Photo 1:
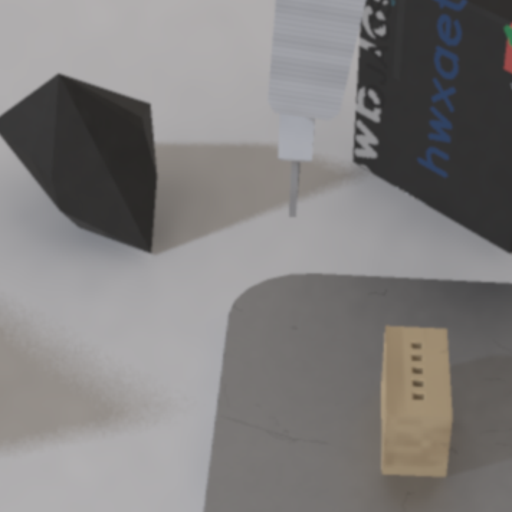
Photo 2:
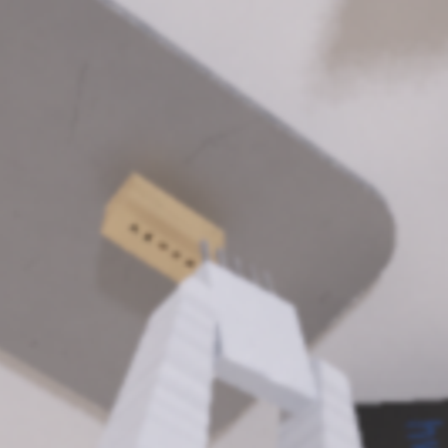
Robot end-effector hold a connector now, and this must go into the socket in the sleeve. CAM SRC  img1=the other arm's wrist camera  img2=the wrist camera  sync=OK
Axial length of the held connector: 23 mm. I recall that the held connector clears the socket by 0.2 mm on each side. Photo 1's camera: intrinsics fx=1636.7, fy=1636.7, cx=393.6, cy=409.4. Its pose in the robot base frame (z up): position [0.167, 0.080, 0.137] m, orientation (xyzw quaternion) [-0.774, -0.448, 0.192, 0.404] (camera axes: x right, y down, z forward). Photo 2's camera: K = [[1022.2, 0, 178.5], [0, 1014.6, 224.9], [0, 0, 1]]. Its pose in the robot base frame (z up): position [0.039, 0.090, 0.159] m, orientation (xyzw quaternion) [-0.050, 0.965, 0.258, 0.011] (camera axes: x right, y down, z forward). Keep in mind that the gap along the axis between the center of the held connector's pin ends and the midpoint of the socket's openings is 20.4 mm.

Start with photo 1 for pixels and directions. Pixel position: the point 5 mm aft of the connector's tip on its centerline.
(296, 155)

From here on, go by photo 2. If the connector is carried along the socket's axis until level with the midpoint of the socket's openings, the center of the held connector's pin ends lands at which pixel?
(234, 185)

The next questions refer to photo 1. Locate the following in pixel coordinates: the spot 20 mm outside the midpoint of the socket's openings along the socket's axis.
(431, 220)

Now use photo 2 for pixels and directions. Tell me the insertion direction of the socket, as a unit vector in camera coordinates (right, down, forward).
[0.05, -0.50, 0.87]

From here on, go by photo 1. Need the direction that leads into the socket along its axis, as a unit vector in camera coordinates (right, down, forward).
[-0.07, 0.80, 0.60]

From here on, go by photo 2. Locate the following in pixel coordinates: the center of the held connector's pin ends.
(234, 258)

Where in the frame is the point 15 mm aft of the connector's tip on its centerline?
(251, 337)

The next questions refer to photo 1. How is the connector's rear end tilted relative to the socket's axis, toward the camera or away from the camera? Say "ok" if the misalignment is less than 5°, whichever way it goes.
Away

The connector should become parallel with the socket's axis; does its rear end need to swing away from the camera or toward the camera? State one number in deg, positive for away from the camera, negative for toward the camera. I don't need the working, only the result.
-10

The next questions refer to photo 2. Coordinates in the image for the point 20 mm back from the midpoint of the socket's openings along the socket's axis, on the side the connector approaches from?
(153, 323)

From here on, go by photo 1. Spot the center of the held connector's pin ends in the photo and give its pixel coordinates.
(293, 199)

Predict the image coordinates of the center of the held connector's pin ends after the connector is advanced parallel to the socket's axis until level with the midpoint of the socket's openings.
(289, 353)

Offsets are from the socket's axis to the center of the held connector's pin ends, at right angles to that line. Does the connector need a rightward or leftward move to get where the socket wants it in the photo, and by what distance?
Rightward, 15 mm

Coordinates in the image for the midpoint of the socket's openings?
(417, 369)

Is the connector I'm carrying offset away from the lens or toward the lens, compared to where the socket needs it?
It's offset away from the lens.

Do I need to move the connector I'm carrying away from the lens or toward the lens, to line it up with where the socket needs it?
I need to move it toward the lens.

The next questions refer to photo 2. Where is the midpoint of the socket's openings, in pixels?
(162, 247)

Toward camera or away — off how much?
11 mm toward the camera.
